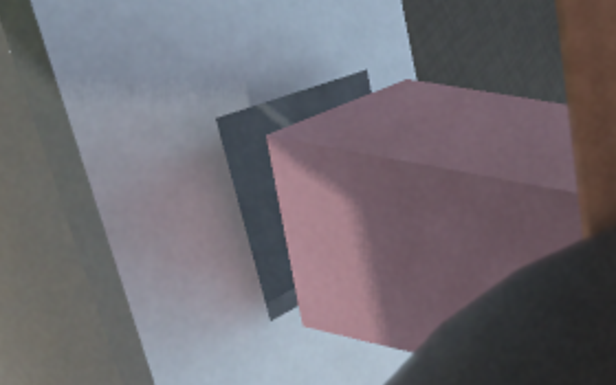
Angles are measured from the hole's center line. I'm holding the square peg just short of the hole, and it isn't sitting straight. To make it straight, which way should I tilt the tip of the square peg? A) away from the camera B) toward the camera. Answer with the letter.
A
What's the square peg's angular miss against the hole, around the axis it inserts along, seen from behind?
1.9 degrees counterclockwise
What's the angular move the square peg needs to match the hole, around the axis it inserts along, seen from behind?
1.9 degrees clockwise
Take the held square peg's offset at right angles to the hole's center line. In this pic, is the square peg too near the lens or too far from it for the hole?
Too far
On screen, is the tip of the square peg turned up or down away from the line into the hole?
up
